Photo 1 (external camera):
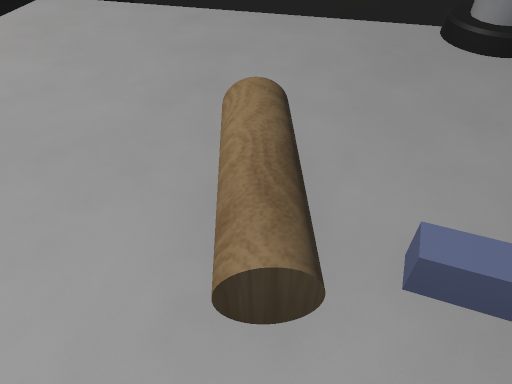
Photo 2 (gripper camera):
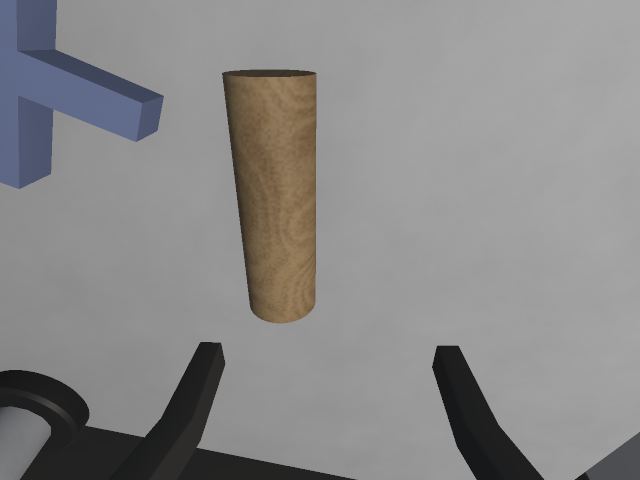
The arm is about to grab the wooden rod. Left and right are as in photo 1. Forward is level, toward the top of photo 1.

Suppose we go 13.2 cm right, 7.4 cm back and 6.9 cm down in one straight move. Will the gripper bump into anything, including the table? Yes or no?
No
